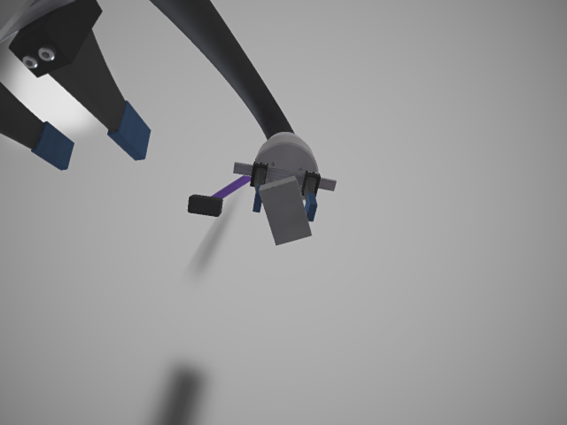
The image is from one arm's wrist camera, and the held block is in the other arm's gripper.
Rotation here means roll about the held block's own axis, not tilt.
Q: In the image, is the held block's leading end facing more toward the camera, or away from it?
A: Toward
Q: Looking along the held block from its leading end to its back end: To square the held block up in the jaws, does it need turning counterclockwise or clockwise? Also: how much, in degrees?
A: Clockwise, 27°
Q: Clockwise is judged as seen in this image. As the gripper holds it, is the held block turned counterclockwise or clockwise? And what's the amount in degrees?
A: Counterclockwise, 27°
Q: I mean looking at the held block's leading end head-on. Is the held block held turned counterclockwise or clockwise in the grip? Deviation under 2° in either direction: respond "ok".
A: Counterclockwise
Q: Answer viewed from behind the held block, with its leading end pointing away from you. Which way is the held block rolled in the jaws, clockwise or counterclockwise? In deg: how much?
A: Clockwise, 27°
